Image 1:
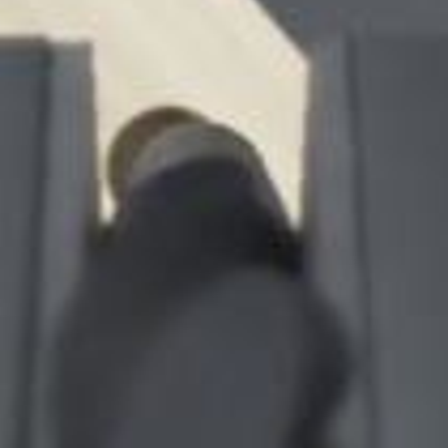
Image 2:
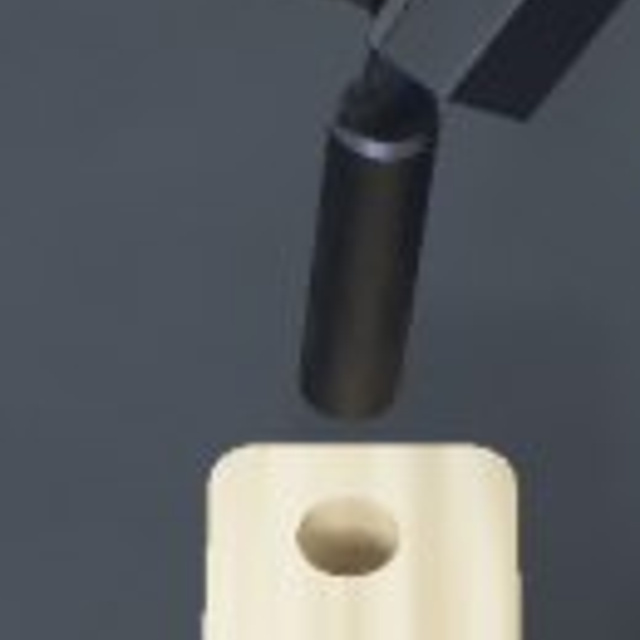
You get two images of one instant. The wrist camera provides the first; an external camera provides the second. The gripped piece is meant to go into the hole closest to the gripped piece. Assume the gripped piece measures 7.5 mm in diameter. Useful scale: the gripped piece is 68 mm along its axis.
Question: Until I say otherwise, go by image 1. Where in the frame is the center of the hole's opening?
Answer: (169, 170)

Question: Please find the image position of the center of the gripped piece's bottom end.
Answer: (200, 190)

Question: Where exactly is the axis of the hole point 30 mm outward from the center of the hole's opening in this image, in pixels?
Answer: (233, 210)

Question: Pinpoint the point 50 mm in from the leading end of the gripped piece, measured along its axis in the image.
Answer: (200, 316)

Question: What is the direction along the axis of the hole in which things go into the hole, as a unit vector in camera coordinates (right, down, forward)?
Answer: [-0.12, -0.15, 0.98]

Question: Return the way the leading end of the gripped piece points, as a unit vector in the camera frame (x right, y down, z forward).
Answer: [0.00, -0.15, 0.99]

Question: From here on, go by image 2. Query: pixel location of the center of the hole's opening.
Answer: (348, 536)

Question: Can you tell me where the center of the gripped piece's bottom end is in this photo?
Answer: (348, 386)

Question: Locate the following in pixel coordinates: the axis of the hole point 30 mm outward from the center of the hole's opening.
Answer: (347, 264)

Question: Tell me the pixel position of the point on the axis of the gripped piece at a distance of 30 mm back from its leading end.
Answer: (385, 116)

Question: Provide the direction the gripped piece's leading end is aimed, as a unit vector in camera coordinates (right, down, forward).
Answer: [-0.09, 0.61, 0.78]

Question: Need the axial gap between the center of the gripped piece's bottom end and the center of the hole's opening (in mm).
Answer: 17.1 mm

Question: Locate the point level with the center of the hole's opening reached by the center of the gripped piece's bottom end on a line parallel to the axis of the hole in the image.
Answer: (349, 537)

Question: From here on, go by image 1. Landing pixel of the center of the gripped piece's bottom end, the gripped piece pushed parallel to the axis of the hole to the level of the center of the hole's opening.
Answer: (168, 170)

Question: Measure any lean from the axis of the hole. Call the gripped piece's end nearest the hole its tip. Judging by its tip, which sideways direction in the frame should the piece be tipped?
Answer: Left

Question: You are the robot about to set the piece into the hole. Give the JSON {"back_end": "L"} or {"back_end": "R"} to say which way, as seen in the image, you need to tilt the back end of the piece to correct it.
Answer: {"back_end": "R"}

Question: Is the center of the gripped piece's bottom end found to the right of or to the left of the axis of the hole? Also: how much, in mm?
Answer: Left, 0.1 mm

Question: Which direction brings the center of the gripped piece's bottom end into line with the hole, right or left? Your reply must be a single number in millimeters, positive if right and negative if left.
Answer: 0.1
